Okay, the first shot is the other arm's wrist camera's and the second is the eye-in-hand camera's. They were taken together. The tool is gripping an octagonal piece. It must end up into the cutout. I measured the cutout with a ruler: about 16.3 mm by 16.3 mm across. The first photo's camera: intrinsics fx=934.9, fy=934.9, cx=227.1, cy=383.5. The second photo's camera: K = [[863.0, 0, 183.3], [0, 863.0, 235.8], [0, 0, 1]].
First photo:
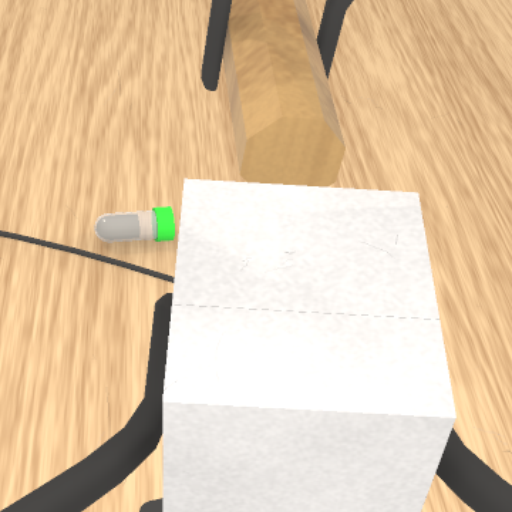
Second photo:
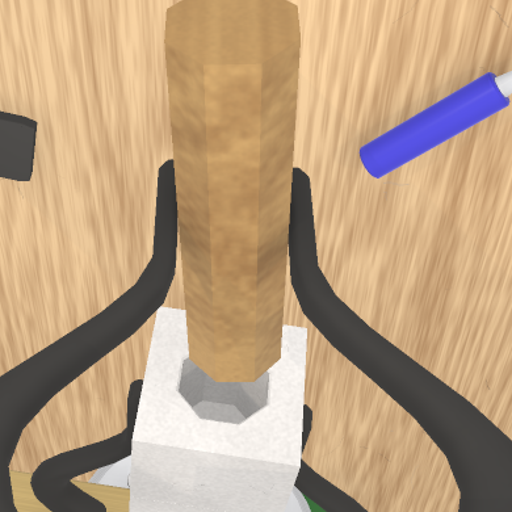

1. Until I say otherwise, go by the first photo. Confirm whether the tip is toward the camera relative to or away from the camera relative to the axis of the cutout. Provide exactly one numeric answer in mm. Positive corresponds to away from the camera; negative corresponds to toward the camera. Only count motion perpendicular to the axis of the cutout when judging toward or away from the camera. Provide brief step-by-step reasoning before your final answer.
The first photo: tip at x=292, y=161, cutout at x=289, y=273
The second photo: tip at x=234, y=343, cutout at x=224, y=381
Let g be the gap along the axis, d the offset away from the first photo's camera, and s the offset to the right in the first photo
s ≈ 0.8 mm
In the first photo it looks 16.3 mm out along the axis: 0.67 g - 0.74 d = 16.3
In the second photo it looks 6.3 mm out along the axis: 0.54 g + 0.84 d - 0.06 s = 6.3
Solving: g = 19.1 mm, d = -4.7 mm
Final answer: -4.7
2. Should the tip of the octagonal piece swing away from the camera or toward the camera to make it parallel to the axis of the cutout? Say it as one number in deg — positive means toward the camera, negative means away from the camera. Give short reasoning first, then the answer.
Tip at x=292, y=161
30 mm back along its center line: x=269, y=52
If it were straight, that would be at x=289, y=55
The difference has a component of 4.2 px toward the camera
At about 5.5 px/mm, that's 4.2 / 5.5 = 0.8 mm
Its tail end leans asin(0.8 / 30) = 2° that way, so its tip points away from the camera
Final answer: +2
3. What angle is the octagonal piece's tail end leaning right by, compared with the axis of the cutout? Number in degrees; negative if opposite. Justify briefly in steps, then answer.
Tip at x=292, y=161
30 mm back along its center line: x=269, y=52
If it were straight, that would be at x=289, y=55
The difference has a component of 19.6 px left
At about 5.97 px/mm, that's 19.6 / 5.97 = 3.3 mm
Its tail end leans asin(3.3 / 30) = 6° that way, so its tip points right
Final answer: -6
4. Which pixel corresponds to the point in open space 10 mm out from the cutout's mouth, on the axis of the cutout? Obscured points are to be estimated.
x=288, y=226
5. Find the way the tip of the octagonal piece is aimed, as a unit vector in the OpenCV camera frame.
[0.08, 0.76, -0.64]
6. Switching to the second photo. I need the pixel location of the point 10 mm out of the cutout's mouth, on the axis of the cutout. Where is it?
x=230, y=350
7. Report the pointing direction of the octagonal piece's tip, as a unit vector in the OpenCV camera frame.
[0.05, 0.66, 0.75]
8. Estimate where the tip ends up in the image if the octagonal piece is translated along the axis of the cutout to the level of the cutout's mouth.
x=223, y=403
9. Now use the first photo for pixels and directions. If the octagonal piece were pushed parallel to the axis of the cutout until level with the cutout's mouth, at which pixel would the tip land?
x=294, y=247
